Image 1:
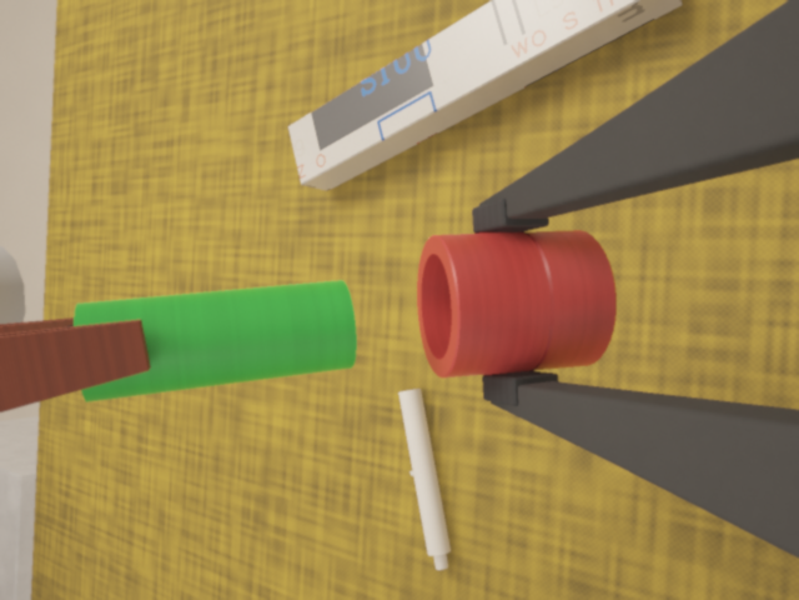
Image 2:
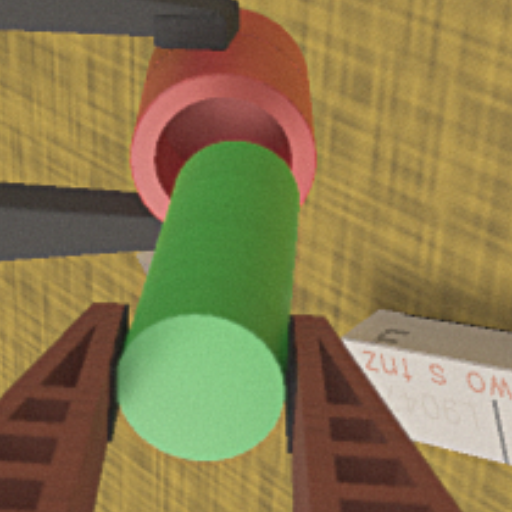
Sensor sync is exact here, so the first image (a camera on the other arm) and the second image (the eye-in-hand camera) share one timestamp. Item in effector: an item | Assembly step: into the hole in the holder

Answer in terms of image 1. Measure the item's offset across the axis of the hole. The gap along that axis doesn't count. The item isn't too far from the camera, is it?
Yes, it is.
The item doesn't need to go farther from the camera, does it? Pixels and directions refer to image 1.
No, it doesn't.
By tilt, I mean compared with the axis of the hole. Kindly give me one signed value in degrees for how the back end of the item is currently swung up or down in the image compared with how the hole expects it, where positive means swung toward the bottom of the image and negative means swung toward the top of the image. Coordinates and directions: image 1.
+2°
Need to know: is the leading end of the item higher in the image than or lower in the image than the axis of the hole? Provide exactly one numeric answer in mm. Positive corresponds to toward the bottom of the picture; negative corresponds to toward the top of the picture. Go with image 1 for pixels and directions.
+3.0
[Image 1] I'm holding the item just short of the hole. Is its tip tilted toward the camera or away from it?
Away from the camera.
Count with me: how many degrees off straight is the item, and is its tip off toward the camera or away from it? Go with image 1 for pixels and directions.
4 degrees, away from the camera.
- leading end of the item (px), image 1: (345, 324)
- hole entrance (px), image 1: (435, 306)
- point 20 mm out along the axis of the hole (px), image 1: (356, 311)
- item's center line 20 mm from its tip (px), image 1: (263, 333)
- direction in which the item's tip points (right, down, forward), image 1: [0.95, -0.09, 0.30]
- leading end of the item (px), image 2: (236, 199)
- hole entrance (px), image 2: (223, 161)
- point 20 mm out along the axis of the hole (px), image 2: (220, 209)
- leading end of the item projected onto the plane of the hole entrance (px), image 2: (238, 146)
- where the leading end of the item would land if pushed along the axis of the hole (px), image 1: (432, 318)
